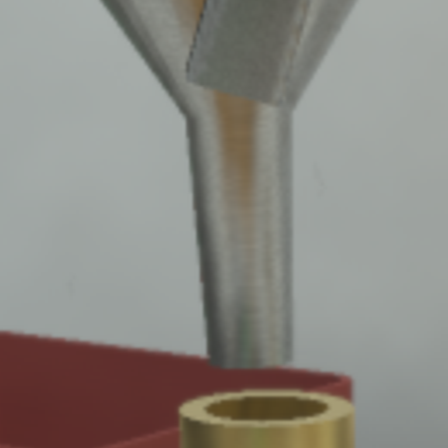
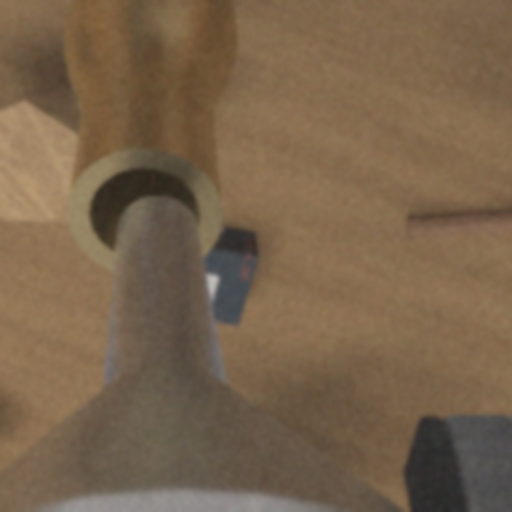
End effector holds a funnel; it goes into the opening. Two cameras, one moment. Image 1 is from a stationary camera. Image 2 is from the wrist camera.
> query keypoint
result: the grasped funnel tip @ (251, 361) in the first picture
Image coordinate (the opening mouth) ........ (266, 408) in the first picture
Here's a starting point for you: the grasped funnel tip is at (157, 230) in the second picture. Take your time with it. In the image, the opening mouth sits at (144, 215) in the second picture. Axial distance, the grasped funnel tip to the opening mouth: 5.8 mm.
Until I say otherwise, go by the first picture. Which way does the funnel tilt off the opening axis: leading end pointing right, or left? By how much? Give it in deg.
1.4° right

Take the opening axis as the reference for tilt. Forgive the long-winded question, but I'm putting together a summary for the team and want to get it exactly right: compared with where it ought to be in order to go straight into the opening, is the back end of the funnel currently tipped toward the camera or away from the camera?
Away

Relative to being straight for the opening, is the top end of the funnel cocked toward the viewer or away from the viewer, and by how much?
Away from the viewer, 1.9°

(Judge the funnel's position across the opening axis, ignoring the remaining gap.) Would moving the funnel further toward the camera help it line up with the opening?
Yes

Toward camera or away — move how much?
1.9 mm toward the camera.

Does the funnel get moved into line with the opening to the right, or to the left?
right

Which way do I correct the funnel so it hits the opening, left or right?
right

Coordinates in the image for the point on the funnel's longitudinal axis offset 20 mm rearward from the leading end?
(243, 209)

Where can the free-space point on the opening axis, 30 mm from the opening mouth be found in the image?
(260, 179)

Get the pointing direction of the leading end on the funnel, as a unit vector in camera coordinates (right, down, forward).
[0.06, 1.00, 0.06]

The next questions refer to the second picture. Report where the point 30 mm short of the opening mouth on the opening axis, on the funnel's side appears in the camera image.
(139, 370)

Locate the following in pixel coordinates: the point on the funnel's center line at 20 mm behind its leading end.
(162, 330)

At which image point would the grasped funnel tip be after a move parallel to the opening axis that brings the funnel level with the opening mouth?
(157, 205)

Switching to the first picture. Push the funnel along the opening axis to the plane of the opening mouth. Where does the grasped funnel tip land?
(252, 405)
